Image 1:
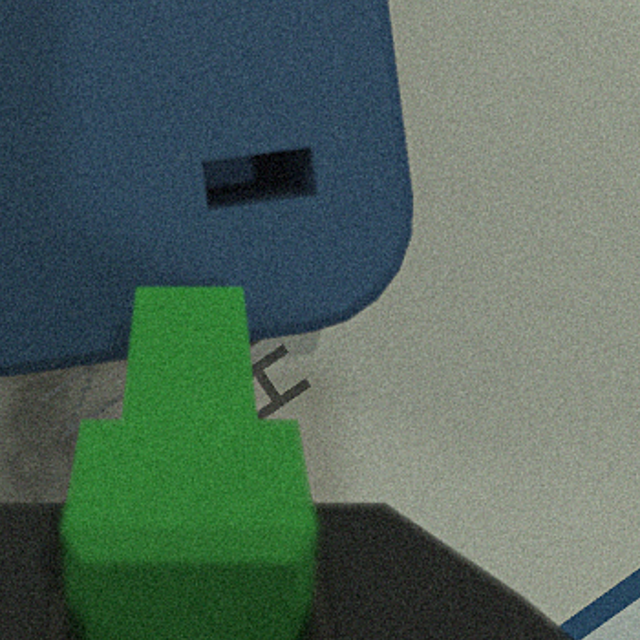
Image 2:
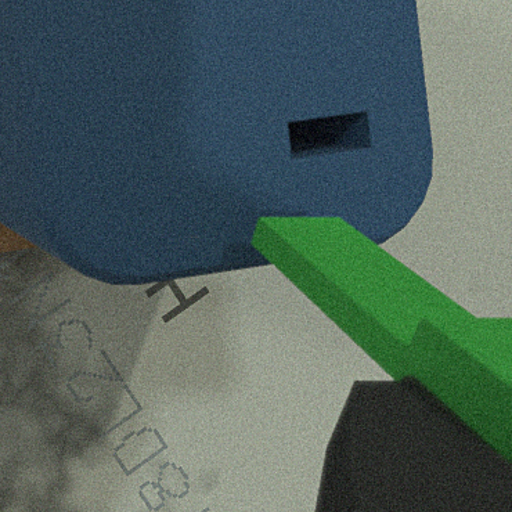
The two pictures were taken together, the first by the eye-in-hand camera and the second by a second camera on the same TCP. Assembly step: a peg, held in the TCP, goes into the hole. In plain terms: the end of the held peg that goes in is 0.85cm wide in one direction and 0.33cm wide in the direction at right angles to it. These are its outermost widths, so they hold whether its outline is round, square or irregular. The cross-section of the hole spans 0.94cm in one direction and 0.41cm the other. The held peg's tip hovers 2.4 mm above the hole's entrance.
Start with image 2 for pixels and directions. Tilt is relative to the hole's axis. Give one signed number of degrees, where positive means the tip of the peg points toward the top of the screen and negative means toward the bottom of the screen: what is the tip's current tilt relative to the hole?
22
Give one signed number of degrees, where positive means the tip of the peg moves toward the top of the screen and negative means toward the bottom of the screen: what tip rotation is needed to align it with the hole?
-22
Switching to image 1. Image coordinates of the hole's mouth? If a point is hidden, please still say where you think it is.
[259, 178]
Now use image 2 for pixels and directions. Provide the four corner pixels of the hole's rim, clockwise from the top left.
[287, 122], [367, 110], [371, 147], [291, 159]
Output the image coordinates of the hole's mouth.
[329, 135]
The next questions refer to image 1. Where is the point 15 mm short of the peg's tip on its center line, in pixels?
[189, 435]
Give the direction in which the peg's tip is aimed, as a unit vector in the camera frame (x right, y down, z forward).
[0.00, -0.38, 0.92]
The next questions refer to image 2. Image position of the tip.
[293, 229]
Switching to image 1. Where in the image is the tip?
[189, 303]
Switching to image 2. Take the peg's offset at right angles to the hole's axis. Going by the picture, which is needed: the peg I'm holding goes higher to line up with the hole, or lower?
higher
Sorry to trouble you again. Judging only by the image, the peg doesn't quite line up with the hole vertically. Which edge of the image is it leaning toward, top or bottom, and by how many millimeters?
Bottom, 10.8 mm
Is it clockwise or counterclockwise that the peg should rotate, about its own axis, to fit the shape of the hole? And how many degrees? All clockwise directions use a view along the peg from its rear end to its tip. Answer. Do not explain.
7° counterclockwise
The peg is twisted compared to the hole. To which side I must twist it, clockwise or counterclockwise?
Counterclockwise
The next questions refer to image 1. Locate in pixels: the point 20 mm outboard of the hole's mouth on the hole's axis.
[306, 196]
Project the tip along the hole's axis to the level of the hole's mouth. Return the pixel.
[188, 297]
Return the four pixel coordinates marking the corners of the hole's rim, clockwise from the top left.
[201, 161], [311, 146], [317, 195], [207, 210]
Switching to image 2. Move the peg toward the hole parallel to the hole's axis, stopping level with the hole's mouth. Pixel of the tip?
[276, 225]
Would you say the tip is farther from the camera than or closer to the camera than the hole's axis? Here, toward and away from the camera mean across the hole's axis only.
Closer
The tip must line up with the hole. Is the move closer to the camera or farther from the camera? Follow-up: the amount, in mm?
4.4 mm farther
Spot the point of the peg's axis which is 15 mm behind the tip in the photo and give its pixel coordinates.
[413, 329]
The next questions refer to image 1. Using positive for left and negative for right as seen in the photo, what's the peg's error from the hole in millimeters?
+6.0 mm
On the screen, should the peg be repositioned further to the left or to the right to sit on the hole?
It should be repositioned further to the right.
